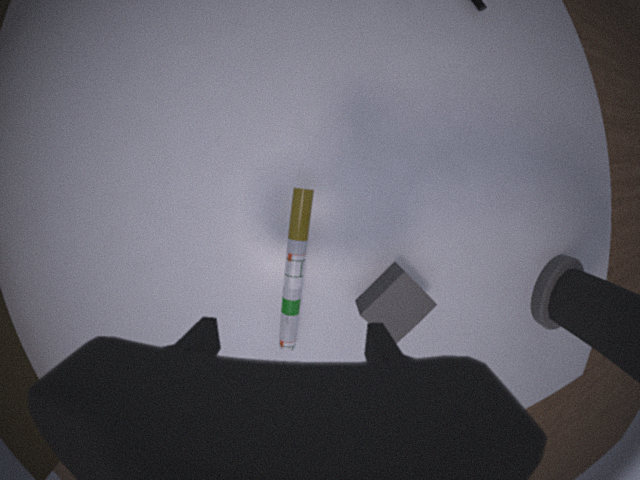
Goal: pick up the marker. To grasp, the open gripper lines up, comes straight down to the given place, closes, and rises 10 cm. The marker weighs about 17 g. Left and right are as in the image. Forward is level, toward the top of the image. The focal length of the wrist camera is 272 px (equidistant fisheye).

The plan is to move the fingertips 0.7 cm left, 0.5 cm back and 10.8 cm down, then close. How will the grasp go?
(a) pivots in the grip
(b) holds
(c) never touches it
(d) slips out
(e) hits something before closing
d

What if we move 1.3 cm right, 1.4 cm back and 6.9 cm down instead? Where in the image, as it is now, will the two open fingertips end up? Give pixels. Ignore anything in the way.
(272, 301) and (365, 302)

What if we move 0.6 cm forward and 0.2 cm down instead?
(219, 319) and (365, 324)
